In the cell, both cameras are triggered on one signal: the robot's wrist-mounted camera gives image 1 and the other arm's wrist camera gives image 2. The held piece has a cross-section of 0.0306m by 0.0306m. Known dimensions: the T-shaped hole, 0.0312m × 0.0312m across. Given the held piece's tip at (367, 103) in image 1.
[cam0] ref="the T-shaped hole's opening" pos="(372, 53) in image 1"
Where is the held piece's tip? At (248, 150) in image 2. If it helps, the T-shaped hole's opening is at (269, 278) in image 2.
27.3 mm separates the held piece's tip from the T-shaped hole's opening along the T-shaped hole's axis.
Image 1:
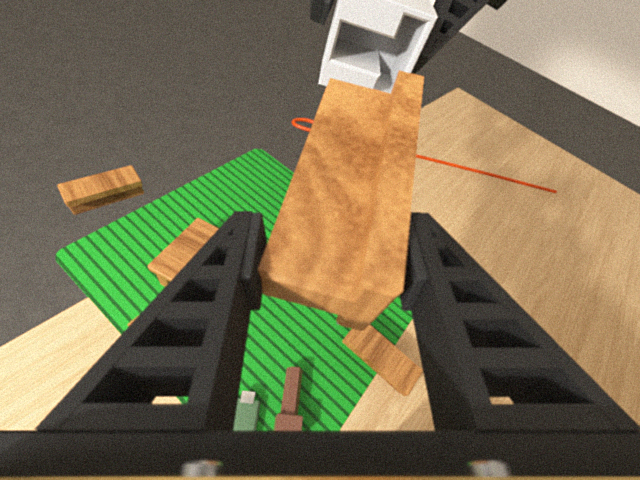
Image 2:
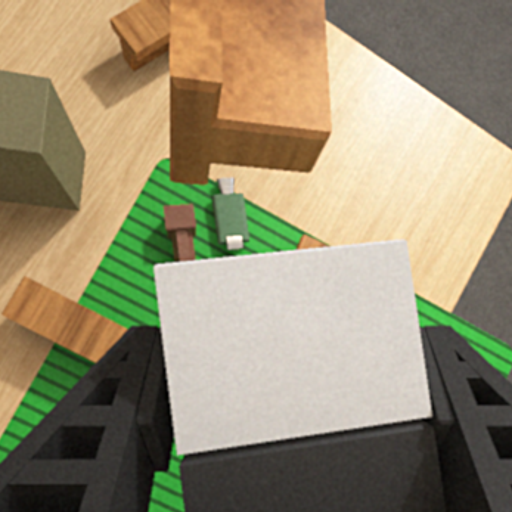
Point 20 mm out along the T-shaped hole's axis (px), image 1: (374, 76)
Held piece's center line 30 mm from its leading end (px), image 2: (245, 22)
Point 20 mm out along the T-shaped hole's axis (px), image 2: (255, 171)
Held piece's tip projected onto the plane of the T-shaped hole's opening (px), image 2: (266, 285)
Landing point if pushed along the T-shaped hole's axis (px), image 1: (366, 70)
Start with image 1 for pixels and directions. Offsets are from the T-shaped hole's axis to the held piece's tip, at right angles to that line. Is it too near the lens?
No
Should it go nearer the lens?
Yes
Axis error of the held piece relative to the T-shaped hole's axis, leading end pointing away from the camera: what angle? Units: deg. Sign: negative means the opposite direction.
-4
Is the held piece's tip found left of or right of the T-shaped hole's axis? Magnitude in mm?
Left, 2.8 mm
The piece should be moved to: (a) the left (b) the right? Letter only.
b
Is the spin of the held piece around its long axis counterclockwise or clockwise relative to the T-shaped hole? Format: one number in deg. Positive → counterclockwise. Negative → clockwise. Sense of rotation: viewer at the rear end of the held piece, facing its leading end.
+6
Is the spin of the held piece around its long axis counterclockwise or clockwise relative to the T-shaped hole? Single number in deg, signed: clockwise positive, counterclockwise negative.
-6
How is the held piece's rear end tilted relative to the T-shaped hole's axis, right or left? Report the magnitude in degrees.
Left, 9°
